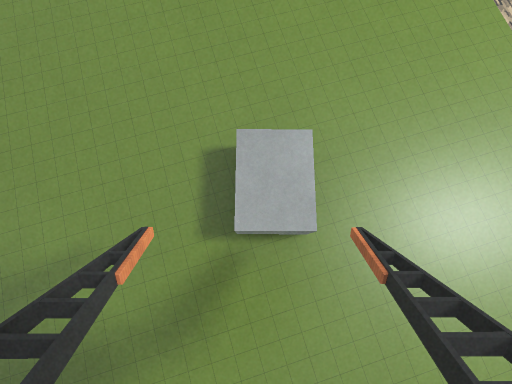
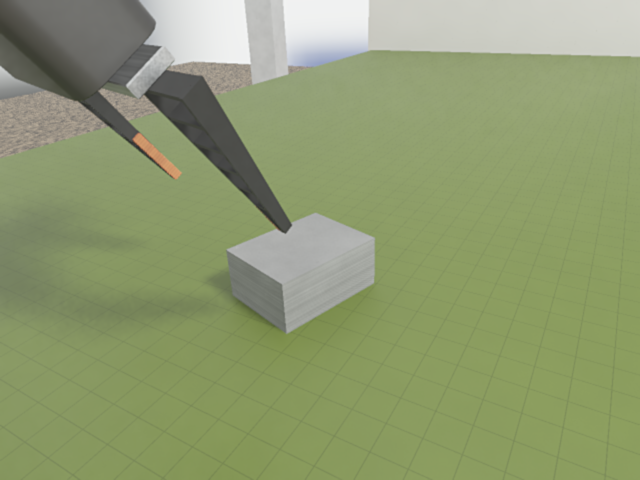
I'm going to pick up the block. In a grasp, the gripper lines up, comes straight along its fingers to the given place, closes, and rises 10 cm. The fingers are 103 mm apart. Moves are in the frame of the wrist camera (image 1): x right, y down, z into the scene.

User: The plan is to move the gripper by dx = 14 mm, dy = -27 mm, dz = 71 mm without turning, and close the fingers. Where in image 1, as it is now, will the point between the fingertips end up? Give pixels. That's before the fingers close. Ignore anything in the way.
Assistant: (271, 183)

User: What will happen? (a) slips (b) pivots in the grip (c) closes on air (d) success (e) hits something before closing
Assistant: d
